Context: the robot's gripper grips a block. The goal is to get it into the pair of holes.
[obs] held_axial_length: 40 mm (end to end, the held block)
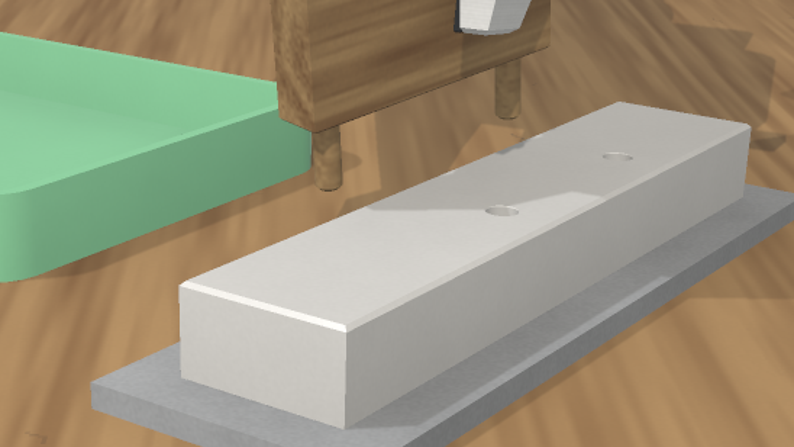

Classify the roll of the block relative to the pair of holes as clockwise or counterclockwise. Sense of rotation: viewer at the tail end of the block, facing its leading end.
clockwise
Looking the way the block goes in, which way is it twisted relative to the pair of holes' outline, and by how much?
Clockwise, 14.7°
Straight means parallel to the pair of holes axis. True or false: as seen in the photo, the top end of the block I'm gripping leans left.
True
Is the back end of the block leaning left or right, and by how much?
Left, 3.2°
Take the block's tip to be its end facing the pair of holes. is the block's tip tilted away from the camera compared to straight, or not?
yes
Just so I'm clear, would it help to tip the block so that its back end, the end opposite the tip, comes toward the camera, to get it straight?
No
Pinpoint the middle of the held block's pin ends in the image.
(422, 150)
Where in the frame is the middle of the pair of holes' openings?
(563, 182)
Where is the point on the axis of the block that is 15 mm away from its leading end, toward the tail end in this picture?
(419, 63)
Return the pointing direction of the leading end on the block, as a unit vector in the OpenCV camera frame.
[0.05, 0.85, 0.52]
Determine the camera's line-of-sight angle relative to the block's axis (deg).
66.6
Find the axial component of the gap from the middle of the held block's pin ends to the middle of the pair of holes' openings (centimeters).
0.5
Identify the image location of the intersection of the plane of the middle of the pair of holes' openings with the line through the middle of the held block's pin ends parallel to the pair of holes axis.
(420, 177)
